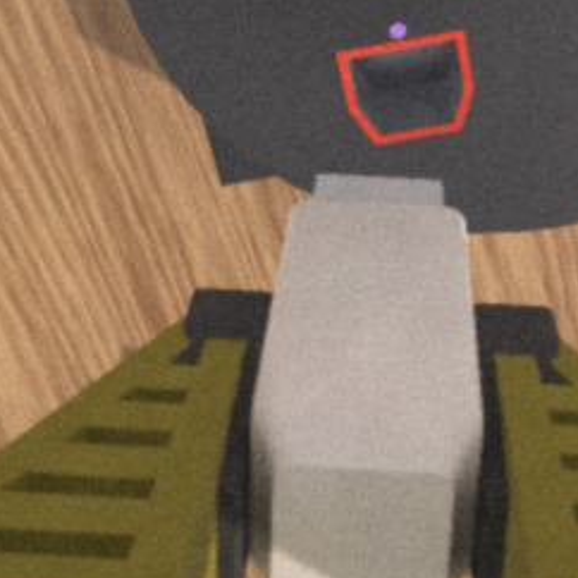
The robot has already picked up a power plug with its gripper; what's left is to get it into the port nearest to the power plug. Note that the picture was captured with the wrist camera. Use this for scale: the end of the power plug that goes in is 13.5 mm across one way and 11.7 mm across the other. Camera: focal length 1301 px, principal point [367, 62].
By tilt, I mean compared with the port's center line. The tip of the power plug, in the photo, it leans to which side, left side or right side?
right
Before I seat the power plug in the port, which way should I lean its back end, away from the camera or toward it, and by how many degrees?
Away from the camera, by 8 degrees.
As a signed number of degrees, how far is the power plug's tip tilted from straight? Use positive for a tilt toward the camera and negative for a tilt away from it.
-8°
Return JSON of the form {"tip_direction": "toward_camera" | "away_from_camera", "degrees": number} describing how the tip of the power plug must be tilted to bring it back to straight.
{"tip_direction": "toward_camera", "degrees": 8}
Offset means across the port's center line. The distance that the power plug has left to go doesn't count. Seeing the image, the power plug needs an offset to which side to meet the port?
The right
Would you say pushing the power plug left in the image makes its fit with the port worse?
Yes
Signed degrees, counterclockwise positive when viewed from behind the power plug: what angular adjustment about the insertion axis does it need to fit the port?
+13
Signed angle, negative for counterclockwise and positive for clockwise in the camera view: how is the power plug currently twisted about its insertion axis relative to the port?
13°
